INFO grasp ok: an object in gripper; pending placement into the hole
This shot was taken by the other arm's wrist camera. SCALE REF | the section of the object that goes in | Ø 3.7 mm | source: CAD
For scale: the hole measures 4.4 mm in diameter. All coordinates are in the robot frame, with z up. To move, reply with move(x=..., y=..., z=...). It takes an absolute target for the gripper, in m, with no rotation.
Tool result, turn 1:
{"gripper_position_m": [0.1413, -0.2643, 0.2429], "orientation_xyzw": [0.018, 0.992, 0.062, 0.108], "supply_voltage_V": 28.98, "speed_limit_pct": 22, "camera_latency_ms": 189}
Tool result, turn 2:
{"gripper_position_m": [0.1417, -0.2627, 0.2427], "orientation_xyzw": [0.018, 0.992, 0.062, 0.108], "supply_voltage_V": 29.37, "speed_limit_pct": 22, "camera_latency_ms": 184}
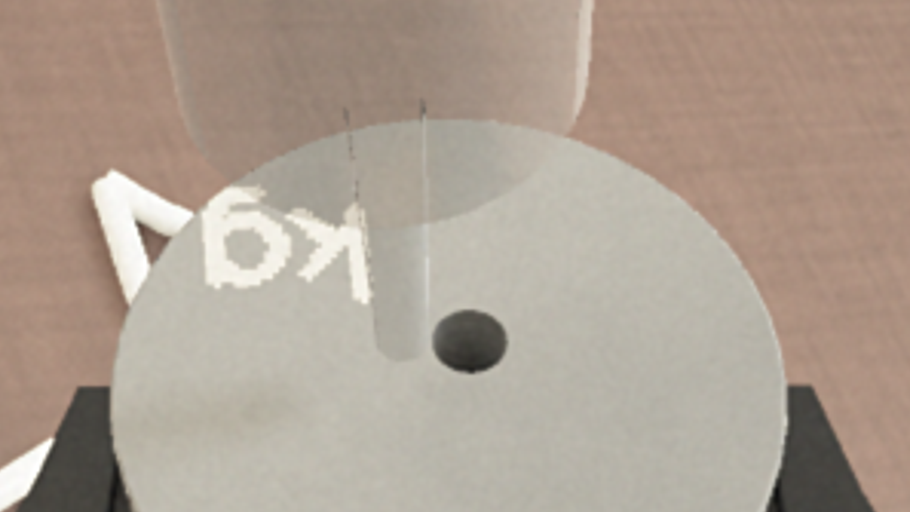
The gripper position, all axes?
[0.1417, -0.2627, 0.2427]
